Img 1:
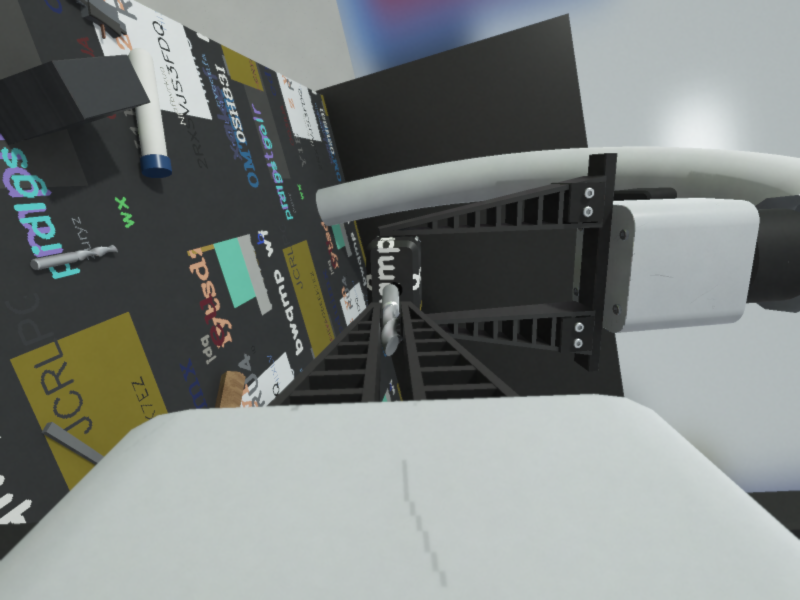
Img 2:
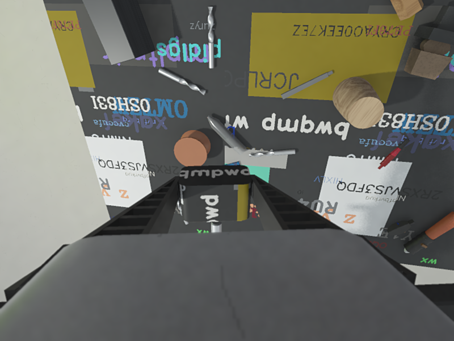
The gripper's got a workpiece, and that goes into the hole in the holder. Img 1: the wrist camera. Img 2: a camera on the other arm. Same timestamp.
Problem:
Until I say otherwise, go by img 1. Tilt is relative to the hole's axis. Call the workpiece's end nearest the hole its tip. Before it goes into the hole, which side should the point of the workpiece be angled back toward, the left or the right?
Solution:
It should be angled back toward the right.
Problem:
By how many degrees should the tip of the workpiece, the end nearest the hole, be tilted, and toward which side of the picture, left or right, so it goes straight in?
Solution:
6.3° to the right
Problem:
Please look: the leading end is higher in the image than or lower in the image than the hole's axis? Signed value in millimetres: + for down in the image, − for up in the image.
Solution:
-1
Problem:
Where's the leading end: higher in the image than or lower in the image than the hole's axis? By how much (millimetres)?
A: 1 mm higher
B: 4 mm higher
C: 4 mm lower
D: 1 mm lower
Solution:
A
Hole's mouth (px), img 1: [394, 289]
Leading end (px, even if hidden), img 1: [390, 291]
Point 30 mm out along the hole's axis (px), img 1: [386, 310]
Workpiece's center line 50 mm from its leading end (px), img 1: [391, 332]
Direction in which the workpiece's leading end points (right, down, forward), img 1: [-0.03, -0.26, 0.97]
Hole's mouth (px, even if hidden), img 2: [218, 213]
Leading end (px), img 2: [216, 222]
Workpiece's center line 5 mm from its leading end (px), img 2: [216, 229]
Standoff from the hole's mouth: 7 mm
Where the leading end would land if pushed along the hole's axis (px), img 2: [216, 212]
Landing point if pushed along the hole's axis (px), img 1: [392, 287]
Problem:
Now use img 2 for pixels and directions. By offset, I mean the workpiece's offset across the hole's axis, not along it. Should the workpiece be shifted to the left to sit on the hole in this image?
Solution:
No
